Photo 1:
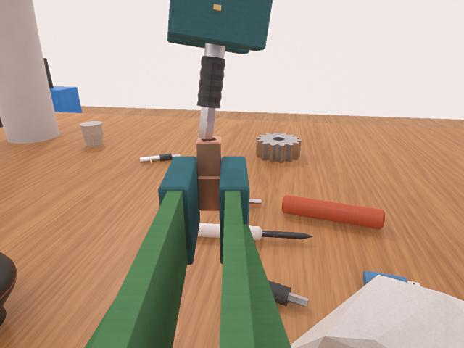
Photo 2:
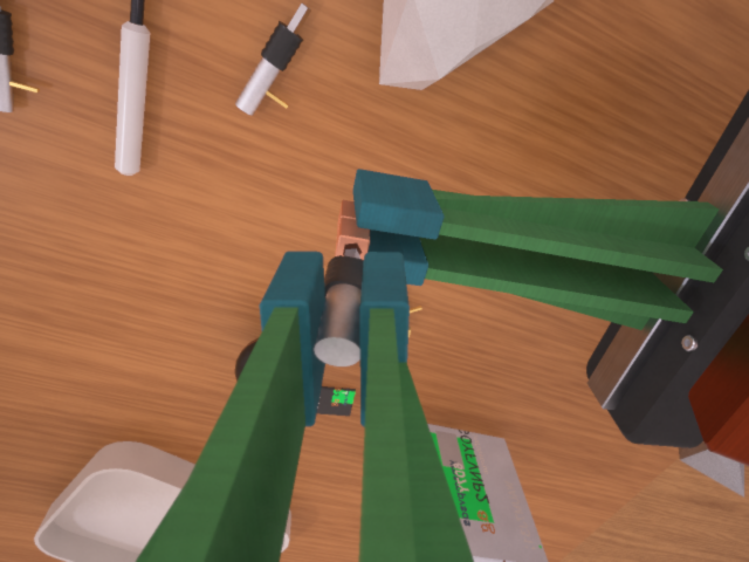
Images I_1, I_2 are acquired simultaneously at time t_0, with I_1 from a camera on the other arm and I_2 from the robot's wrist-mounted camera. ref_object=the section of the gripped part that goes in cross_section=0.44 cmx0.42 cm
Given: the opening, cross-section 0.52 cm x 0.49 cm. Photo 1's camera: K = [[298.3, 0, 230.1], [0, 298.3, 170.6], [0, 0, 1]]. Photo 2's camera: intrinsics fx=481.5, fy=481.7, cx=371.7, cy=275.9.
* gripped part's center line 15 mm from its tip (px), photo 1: (210, 89)
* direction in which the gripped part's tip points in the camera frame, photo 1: [-0.13, 0.95, 0.29]
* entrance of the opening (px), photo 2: (352, 250)
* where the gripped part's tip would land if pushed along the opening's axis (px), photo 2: (351, 254)
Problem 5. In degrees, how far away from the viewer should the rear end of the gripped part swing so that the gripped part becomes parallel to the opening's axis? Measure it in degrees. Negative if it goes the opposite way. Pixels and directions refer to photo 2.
8
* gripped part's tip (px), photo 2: (351, 255)
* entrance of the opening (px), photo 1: (209, 139)
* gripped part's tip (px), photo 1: (205, 138)
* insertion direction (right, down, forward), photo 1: [0.00, 0.93, 0.36]
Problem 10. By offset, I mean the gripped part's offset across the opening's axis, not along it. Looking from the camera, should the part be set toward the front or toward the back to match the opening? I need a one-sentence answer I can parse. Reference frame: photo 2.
It should be set toward the front.
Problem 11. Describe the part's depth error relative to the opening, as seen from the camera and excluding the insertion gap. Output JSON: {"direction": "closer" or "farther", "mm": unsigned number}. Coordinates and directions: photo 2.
{"direction": "farther", "mm": 1.1}
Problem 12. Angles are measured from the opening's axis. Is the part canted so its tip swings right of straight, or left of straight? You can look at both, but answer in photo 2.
Right
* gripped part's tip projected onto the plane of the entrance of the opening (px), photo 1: (205, 139)
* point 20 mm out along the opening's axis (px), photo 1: (207, 72)
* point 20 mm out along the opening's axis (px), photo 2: (351, 294)
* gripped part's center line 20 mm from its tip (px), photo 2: (347, 288)
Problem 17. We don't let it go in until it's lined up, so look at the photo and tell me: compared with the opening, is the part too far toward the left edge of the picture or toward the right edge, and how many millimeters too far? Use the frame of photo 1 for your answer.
Toward the left edge, 1.1 mm
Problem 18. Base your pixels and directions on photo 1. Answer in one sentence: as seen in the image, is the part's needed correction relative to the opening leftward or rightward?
Its needed correction is rightward.
